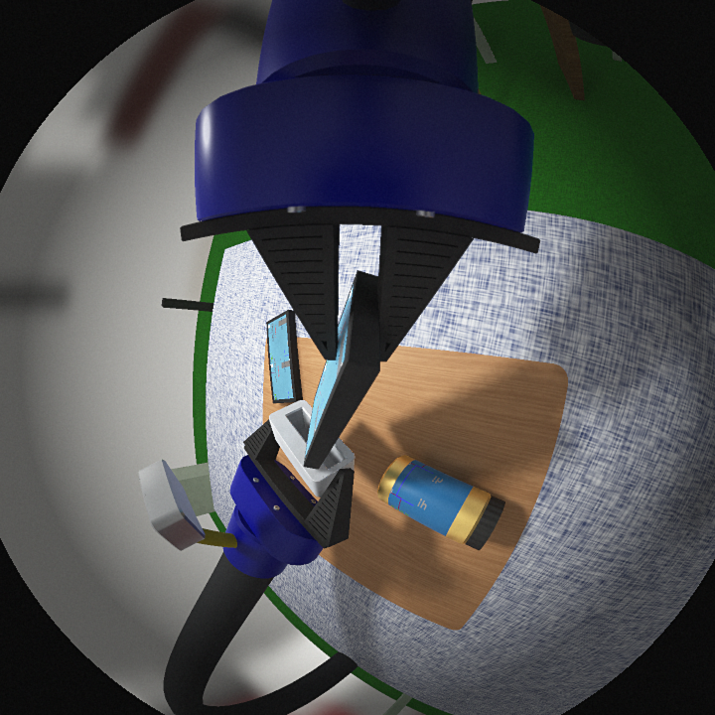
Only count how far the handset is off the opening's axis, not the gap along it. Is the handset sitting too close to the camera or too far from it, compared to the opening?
Too close

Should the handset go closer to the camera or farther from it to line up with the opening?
Farther

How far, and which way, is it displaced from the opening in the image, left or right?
2 mm right

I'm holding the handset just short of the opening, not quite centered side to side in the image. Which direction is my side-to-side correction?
Leftward.

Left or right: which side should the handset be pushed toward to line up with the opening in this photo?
left

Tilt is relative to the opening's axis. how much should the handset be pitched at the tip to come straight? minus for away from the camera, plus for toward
+16°

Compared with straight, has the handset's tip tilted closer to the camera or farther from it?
Farther from the camera.

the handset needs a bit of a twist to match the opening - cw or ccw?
ccw

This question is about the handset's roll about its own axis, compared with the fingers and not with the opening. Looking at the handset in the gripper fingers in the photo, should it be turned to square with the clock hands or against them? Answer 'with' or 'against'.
against

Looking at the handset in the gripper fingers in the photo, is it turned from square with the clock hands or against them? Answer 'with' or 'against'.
with

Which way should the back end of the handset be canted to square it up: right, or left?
It should be canted left.

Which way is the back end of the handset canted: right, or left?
It's canted right.

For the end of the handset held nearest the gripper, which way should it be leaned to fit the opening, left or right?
left
